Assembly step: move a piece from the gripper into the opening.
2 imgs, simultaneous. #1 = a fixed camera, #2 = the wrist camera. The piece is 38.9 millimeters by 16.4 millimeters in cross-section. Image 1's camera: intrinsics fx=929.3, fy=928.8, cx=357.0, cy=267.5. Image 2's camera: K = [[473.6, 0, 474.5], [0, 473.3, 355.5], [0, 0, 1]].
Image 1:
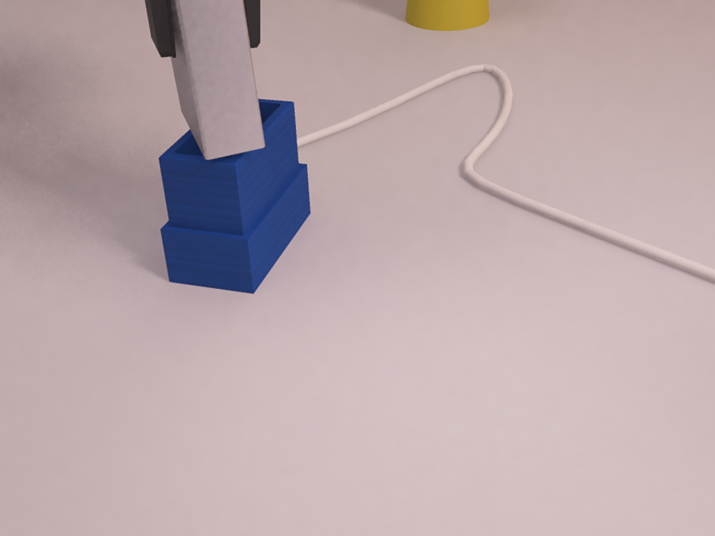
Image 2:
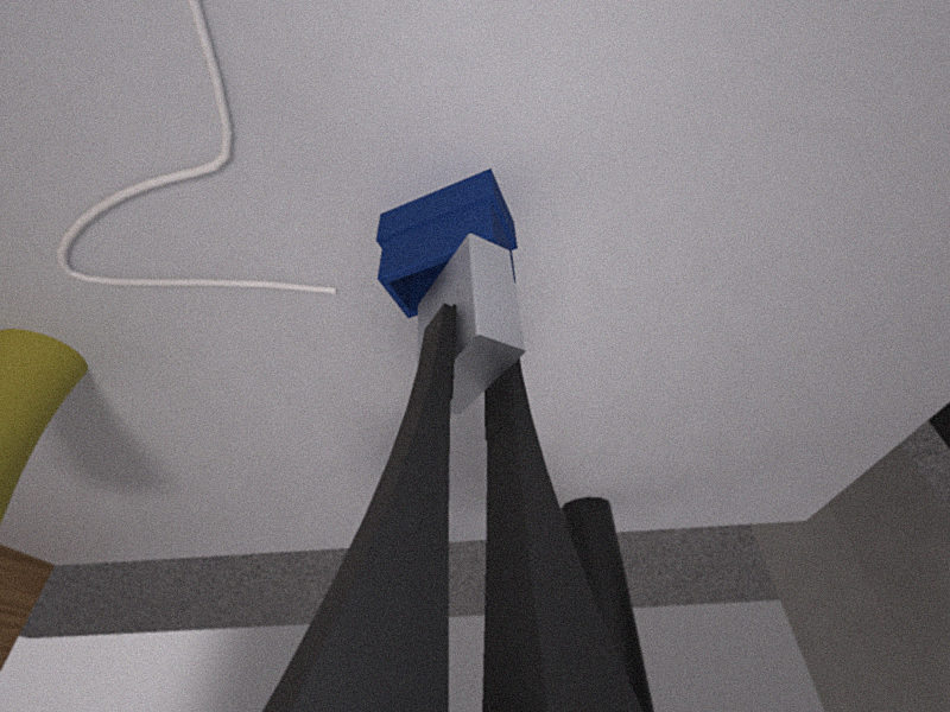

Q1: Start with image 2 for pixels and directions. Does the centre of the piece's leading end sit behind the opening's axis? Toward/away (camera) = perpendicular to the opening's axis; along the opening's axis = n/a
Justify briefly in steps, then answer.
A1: Image 2: leading end at (461, 280), opening at (447, 281)
Image 1: leading end at (221, 127), opening at (229, 127)
Let g be the gap along the axis, d the offset away from image 2's camera, and s the offset to the right in image 2
s ≈ 5.1 mm
In image 2 it looks -0.4 mm out along the axis: 0.66 g + 0.75 d - 0.02 s = -0.4
In image 1 it looks 0.1 mm out along the axis: 0.92 g + 0.3 d - 0.24 s = 0.1
Solving: g = 2.2 mm, d = -2.3 mm
Answer: no
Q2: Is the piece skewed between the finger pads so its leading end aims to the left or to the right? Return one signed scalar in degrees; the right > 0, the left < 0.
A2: -5
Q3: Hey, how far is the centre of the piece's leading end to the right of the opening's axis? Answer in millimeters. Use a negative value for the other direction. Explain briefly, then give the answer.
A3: Leading end at (461, 280), opening at (447, 281)
Gap along the axis ≈ 2.3 mm
Pushed straight in, it lands at (461, 276)
Its miss has a component of 14.2 px to the right
Scale that way ≈ 2.76 px/mm
Offset = 14.2 / 2.76 = 5.1 mm
Answer: 5.1
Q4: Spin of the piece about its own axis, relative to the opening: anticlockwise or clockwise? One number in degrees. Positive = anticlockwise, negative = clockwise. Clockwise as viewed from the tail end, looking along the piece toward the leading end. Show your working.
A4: Across its leading end, its midline runs from (441, 272) to (480, 288)
Matched to the opening, that would run from (451, 265) to (470, 295)
So it's rolled about 36° anticlockwise
Answer: 36
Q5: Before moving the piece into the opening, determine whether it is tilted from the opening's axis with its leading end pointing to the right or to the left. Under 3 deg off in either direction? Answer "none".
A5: none
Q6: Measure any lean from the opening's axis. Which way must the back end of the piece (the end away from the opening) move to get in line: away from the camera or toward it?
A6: Toward it
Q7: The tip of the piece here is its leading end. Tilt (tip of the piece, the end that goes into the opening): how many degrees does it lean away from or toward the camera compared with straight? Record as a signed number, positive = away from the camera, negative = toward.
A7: -2°
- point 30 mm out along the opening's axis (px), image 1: (217, 24)
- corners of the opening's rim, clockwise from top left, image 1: (172, 153), (230, 99), (281, 103), (229, 158)
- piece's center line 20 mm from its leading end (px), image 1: (209, 59)
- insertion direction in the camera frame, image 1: [0.04, 0.85, 0.53]
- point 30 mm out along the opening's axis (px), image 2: (446, 343)
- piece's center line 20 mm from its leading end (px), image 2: (463, 322)
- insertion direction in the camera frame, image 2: [-0.03, -0.77, 0.64]
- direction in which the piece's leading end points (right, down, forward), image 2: [-0.06, -0.79, 0.61]
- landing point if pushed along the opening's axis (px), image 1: (221, 135)
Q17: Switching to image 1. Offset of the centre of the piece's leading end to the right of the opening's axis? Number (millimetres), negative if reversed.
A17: -2.5
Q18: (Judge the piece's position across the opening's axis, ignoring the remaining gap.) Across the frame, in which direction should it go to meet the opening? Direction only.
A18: right
